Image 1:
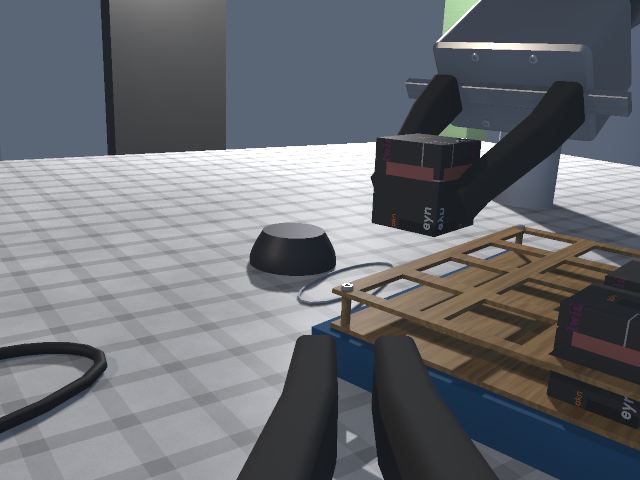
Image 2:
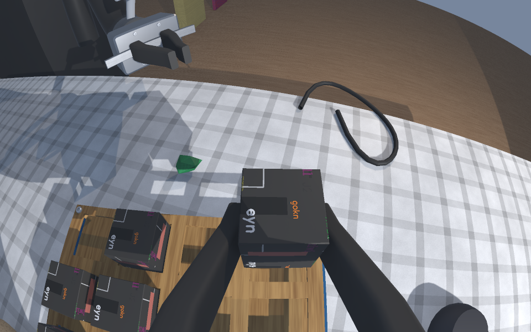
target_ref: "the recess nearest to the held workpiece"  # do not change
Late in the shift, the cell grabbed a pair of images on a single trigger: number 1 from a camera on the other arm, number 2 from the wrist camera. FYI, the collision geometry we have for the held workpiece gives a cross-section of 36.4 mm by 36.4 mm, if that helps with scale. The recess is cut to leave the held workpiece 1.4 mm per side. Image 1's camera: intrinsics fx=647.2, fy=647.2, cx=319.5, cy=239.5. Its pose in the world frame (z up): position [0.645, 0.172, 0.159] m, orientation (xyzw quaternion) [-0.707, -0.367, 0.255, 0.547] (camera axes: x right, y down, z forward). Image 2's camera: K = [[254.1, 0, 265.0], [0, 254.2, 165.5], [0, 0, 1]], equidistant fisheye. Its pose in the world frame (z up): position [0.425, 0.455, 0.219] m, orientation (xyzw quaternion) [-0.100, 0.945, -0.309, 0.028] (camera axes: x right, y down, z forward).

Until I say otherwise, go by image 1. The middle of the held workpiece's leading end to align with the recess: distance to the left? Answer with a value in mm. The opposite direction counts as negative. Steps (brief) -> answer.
Bottom at (422, 224), recess at (411, 291)
Gap along the axis ≈ 36.6 mm
Pushed straight in, it lands at (416, 292)
Its miss has a component of 5.0 px to the right
Scale that way ≈ 1.96 px/mm
Offset = 5.0 / 1.96 = 2.6 mm
=> +2.6
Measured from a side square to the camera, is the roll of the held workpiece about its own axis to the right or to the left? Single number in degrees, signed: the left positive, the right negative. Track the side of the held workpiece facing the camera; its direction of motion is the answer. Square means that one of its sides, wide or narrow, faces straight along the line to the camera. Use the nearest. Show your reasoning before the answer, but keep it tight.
Across its bottom, its midline runs from (393, 217) to (453, 231)
Square to the camera, that would run from (386, 221) to (458, 226)
So it's rolled about 32° to the left
=> +32
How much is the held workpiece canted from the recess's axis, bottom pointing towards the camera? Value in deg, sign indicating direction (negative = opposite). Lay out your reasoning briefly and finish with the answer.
If it were straight, the held workpiece would be seen about 76° from end-on
It's seen about 77° from end-on
Its rear end leans 77 - 76 = 1° further from the camera, so its bottom points nearer to the camera
=> +1
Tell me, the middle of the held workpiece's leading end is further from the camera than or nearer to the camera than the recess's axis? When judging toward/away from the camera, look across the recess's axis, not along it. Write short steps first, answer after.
Image 1: bottom at (422, 224), recess at (411, 291)
Image 2: bottom at (277, 237), recess at (278, 254)
Let g be the gap along the axis, d the offset away from image 1's camera, and s the offset to the right in image 1
s ≈ 2.6 mm
In image 1 it looks 33.9 mm out along the axis: 0.94 g + 0.34 d = 33.9
In image 2 it looks 9.7 mm out along the axis: 0.28 g - 0.69 d - 0.66 s = 9.7
Solving: g = 36.7 mm, d = -1.7 mm
=> Nearer
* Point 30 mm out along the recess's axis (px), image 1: (416, 235)
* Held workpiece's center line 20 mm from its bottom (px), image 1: (425, 184)
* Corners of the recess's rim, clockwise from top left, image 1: (358, 290), (402, 274), (464, 292), (422, 311)
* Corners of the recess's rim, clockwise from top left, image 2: (252, 228), (305, 229), (307, 281), (249, 281)
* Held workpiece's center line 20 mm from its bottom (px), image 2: (279, 224)
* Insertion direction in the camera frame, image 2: [-0.01, 0.59, 0.81]
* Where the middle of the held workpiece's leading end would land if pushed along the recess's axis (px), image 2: (274, 254)
